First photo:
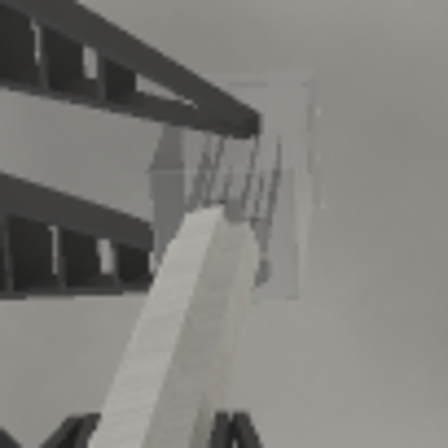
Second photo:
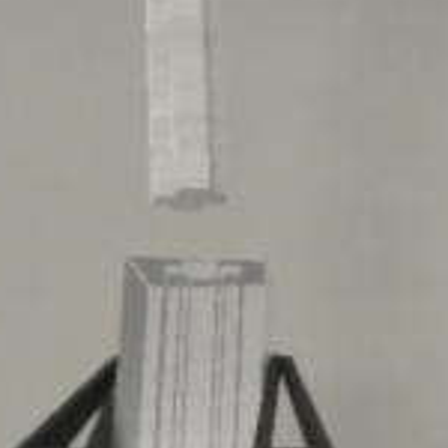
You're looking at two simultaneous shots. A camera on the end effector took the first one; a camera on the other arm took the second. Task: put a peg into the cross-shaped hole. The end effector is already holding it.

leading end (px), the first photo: (215, 248)
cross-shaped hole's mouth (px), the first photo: (224, 236)
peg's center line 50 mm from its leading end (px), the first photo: (174, 375)
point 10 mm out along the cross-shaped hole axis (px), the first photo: (218, 262)
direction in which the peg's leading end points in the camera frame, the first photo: [0.01, -0.20, 0.98]
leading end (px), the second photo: (189, 200)
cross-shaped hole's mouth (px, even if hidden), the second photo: (204, 270)
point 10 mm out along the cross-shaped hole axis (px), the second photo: (207, 210)
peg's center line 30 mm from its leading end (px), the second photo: (183, 32)
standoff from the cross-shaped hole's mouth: 0.012 m
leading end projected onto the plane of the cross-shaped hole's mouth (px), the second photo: (185, 270)
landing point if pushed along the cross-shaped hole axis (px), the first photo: (222, 218)

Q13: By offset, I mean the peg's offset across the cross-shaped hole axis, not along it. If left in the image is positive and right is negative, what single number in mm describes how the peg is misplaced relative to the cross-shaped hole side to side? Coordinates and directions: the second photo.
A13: +3 mm

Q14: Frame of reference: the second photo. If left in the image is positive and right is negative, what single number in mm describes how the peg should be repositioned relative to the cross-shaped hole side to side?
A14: -3 mm

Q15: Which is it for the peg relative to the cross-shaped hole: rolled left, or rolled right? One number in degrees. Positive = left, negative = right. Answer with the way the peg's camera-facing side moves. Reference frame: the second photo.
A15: -13

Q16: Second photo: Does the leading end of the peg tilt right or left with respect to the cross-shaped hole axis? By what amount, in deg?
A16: right, 5°

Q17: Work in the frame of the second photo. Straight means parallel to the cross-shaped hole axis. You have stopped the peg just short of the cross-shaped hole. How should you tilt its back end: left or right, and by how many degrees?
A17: Right, 5°
